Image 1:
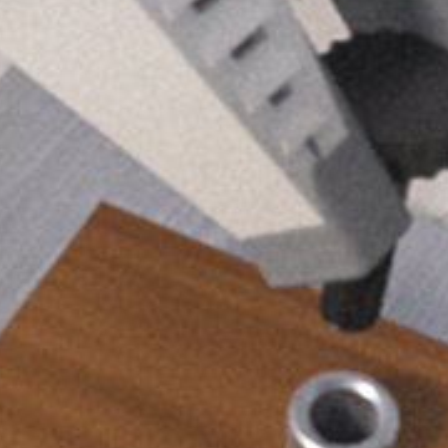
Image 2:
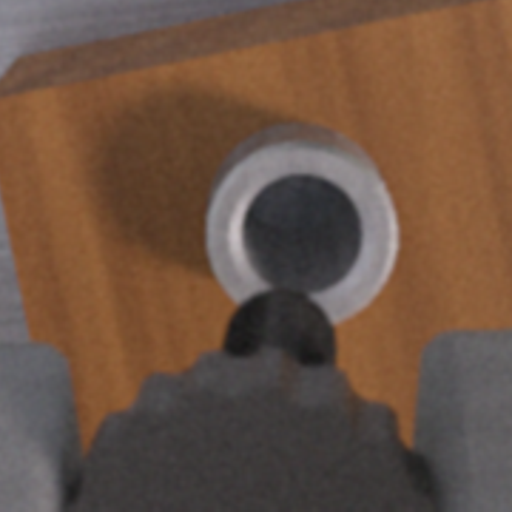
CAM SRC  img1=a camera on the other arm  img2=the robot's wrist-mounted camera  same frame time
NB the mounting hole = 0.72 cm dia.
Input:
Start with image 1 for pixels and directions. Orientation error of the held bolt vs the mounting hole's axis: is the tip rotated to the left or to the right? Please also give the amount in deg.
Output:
left, 1.9°
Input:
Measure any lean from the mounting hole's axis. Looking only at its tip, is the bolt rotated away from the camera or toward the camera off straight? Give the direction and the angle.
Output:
Toward the camera, 3.7°
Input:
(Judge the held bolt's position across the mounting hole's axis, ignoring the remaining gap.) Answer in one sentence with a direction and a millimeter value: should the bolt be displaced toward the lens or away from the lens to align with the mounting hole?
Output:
It should be displaced 3 mm toward the lens.
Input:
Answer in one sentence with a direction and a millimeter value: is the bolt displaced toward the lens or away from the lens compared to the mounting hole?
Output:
It is displaced 3 mm away from the lens.
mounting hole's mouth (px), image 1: (344, 412)
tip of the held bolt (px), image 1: (349, 312)
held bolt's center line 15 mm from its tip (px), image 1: (373, 197)
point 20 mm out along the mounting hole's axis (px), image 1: (366, 285)
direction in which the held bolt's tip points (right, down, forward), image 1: [-0.10, 0.60, 0.79]
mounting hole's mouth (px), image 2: (302, 237)
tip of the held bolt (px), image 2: (280, 342)
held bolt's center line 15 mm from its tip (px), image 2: (266, 452)
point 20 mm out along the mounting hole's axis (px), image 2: (321, 343)
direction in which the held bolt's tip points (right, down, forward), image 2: [0.10, -0.02, 1.00]
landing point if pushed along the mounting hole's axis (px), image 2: (273, 274)
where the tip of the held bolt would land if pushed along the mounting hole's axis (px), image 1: (336, 391)
